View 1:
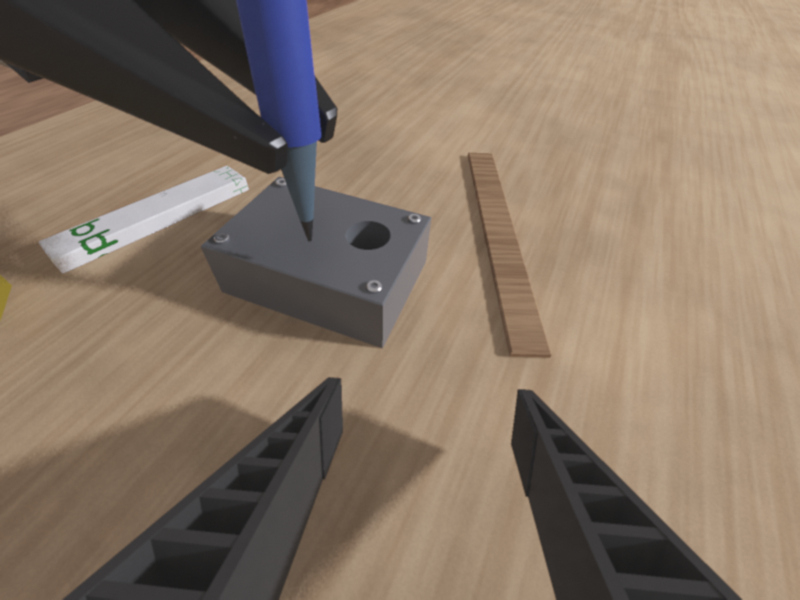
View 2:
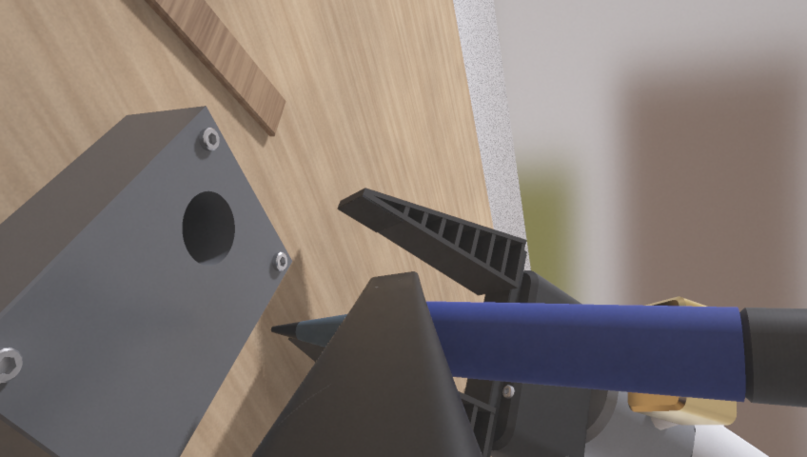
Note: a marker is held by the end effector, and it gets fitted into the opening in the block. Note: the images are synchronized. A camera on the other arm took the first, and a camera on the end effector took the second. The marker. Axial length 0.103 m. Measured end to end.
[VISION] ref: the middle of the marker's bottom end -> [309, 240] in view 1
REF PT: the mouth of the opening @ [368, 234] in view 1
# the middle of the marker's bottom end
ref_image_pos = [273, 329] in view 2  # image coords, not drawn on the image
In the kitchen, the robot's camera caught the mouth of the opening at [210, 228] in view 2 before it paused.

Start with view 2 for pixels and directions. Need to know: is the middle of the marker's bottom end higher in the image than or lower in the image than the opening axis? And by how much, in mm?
22.6 mm lower
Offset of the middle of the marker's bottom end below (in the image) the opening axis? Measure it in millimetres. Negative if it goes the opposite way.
22.6
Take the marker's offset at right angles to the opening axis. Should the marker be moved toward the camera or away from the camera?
toward the camera
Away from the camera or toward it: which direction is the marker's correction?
Toward the camera.
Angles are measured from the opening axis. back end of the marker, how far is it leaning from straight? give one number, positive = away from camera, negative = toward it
-5°
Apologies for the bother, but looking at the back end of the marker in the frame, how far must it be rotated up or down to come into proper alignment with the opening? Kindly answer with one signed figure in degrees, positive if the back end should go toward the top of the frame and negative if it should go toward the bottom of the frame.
-2°
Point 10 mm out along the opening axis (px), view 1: [367, 213]
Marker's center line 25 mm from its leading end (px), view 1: [298, 165]
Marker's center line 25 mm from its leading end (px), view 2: [365, 334]
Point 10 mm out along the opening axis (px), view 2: [246, 228]
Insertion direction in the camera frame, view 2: [-0.93, 0.01, 0.38]
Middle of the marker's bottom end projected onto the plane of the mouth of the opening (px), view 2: [233, 326]
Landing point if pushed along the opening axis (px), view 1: [314, 265]
